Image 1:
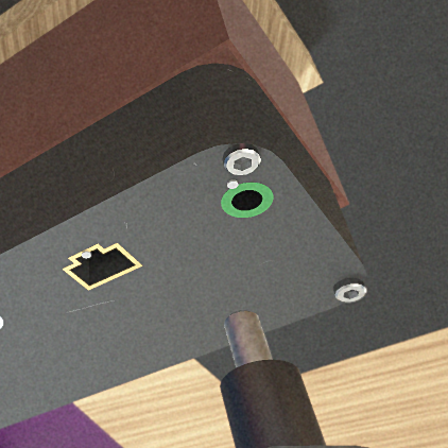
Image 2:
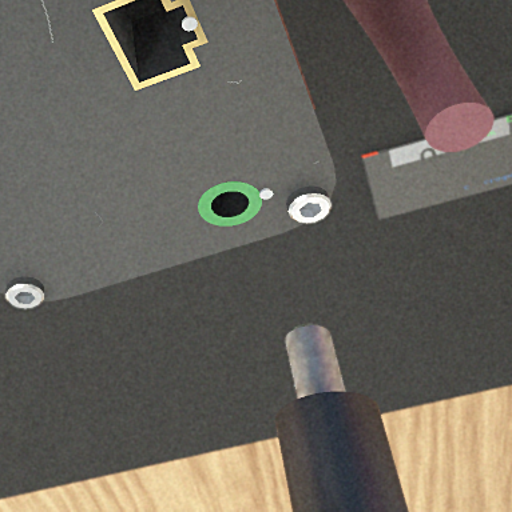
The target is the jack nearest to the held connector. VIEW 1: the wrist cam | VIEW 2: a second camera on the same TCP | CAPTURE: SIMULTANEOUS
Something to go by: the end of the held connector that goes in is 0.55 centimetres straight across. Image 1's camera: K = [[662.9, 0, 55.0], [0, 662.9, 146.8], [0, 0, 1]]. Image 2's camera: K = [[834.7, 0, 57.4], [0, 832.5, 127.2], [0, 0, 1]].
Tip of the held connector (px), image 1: [240, 317]
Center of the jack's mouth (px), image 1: [247, 200]
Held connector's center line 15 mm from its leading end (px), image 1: [267, 407]
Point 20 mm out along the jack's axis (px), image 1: [269, 286]
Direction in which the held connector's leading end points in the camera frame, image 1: [-0.05, -0.66, 0.75]
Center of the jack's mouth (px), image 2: [229, 204]
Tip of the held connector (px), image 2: [306, 331]
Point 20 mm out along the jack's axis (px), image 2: [253, 309]
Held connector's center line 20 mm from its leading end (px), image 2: [345, 495]
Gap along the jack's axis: 28 mm
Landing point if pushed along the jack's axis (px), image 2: [263, 175]
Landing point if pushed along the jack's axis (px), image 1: [212, 190]
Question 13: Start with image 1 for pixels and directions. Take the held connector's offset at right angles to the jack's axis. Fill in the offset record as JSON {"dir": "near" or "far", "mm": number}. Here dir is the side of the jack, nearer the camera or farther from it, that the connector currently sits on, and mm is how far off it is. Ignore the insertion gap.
{"dir": "near", "mm": 5}
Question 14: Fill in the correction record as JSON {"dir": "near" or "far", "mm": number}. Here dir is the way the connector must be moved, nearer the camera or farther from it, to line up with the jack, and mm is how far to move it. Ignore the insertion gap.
{"dir": "far", "mm": 5}
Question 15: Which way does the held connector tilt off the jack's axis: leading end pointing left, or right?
Left
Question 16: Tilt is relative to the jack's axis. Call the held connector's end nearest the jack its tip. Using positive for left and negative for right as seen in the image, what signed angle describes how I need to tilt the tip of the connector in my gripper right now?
-4°
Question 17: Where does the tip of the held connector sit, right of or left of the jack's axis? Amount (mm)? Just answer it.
Left, 6 mm
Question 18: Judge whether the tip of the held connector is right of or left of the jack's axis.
Left
